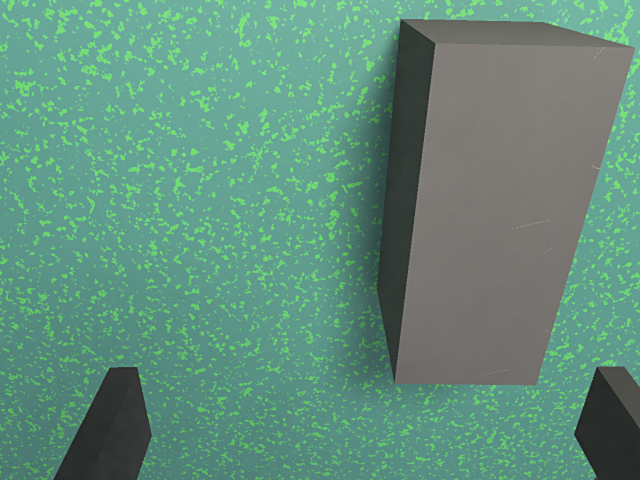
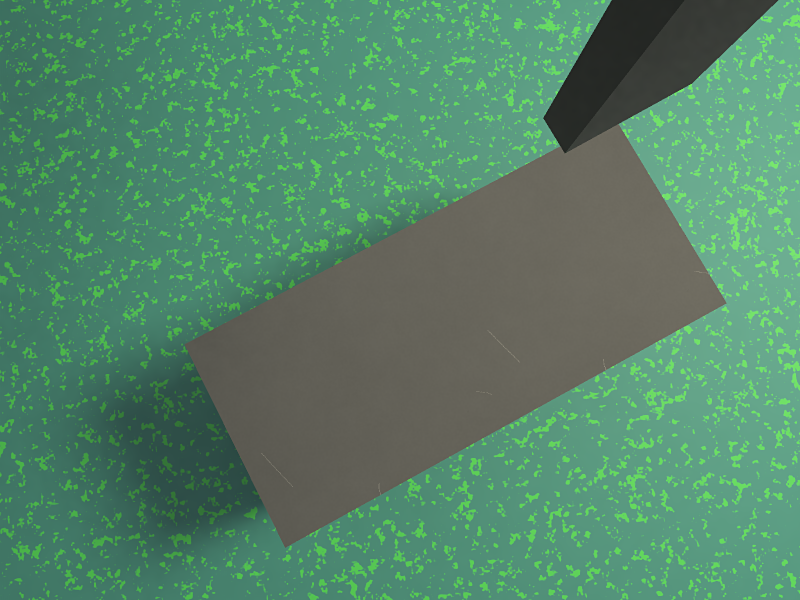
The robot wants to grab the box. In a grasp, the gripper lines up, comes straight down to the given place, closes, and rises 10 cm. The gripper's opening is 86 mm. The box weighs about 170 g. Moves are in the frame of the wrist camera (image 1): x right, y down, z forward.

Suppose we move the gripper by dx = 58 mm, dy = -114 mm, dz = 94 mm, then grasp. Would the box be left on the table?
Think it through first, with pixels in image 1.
Open fingertips: (382, 20) and (608, 21)
Their height above the table: 36 mm
Way in: clear.
The fingers overlap it by 40 mm from their tips.
Width at the pads: 62 mm
Once gripped, the pads press on it head-on.
Weight: about 170 g
Center of mass: (468, 203), 71 mm horizontally from the middle of where it's gripped
The pads can hold that.
Answer: No
